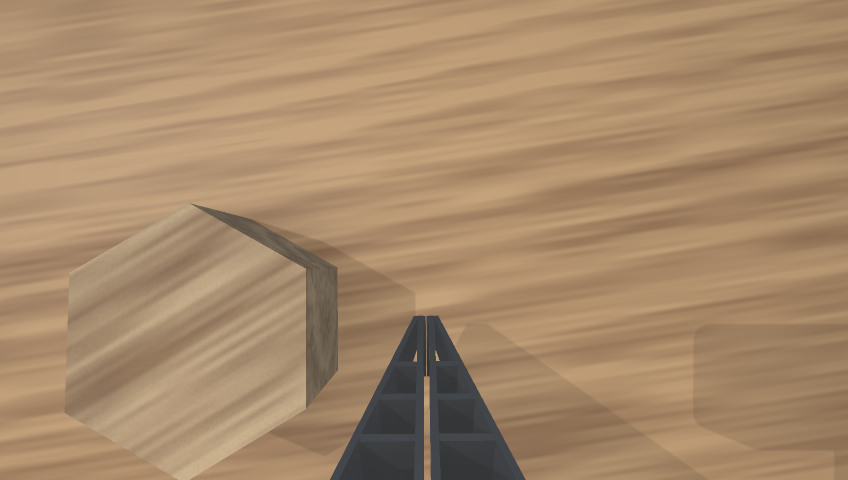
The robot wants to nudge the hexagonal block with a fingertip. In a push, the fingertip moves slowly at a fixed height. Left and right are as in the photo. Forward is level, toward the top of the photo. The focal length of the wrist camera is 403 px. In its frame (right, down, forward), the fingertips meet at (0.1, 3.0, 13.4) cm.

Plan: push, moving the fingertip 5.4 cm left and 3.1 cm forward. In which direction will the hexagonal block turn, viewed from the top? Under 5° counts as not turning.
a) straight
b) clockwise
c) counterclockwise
c
